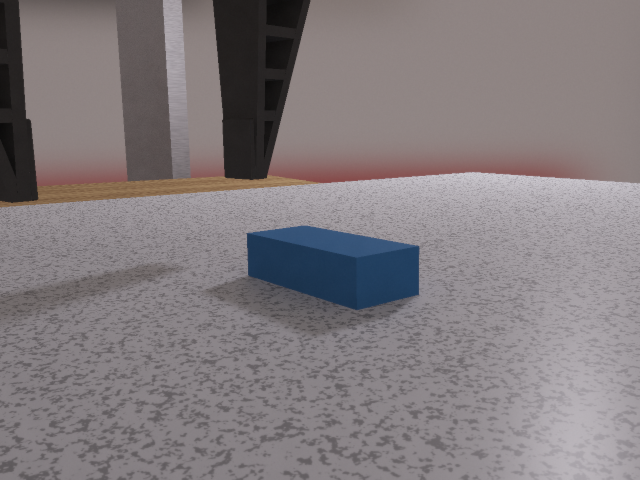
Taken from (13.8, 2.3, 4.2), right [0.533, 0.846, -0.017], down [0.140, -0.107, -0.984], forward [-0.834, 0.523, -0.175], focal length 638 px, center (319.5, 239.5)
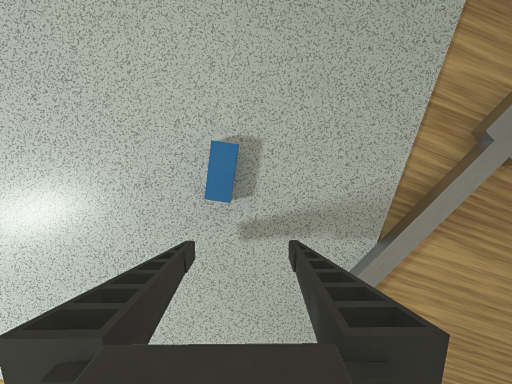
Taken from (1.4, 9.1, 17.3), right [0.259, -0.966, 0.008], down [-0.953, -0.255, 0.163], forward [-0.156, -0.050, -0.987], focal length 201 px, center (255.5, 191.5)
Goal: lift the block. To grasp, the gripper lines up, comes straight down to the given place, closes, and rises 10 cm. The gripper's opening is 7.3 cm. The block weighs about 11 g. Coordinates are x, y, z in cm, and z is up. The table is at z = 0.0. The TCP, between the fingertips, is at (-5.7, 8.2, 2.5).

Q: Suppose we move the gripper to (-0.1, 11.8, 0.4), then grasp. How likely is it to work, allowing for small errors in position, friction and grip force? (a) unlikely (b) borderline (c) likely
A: c

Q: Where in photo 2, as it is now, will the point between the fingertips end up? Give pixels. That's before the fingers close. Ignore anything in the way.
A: (218, 167)
